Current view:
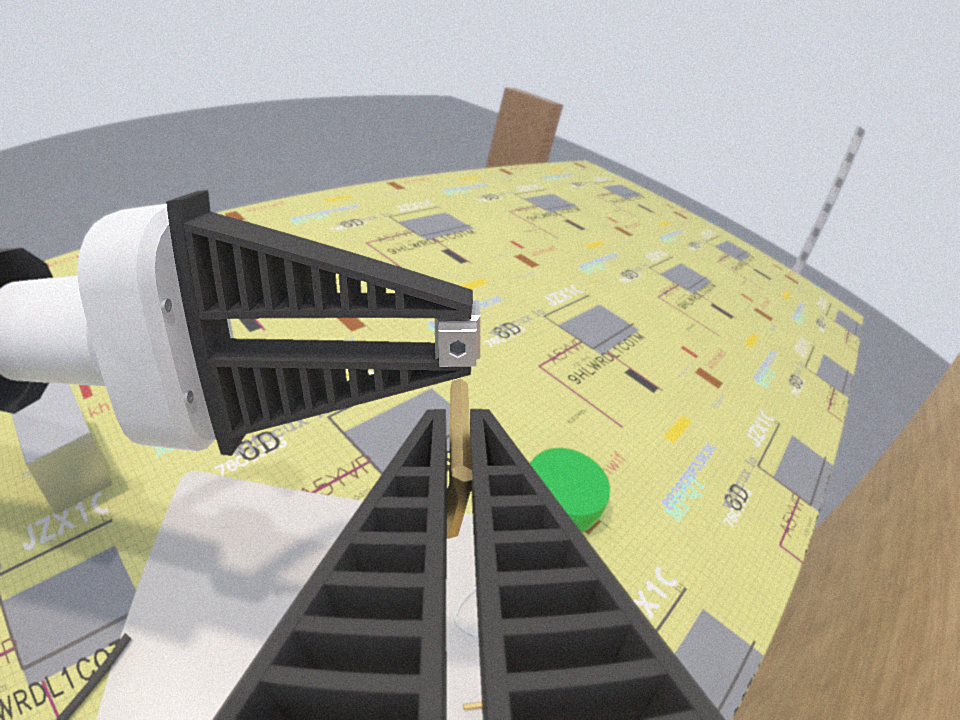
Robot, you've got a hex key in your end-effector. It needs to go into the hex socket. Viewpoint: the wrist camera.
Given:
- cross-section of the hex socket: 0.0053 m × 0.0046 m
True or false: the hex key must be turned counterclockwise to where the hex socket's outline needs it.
True
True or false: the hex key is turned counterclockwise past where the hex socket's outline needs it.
False
